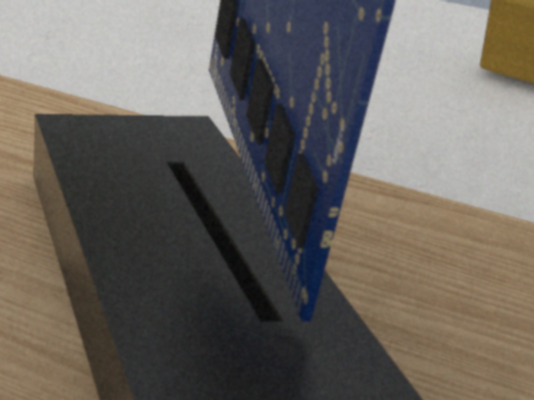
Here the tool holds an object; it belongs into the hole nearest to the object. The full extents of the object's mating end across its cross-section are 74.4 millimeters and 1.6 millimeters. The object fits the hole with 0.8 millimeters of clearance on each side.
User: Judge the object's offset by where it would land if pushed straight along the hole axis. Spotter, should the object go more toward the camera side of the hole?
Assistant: No
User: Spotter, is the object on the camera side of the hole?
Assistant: Yes
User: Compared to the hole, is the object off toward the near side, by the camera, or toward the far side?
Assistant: Toward the near side, 5.6 mm.
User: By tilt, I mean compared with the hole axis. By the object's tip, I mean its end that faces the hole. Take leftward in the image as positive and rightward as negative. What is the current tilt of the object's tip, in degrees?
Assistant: 5°
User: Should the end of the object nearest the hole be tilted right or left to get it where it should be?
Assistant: right
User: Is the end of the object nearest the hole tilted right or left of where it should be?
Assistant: left
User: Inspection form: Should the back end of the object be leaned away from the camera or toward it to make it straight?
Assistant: The back end should be leaned 15° away from the camera.
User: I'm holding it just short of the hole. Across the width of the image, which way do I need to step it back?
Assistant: To the left.
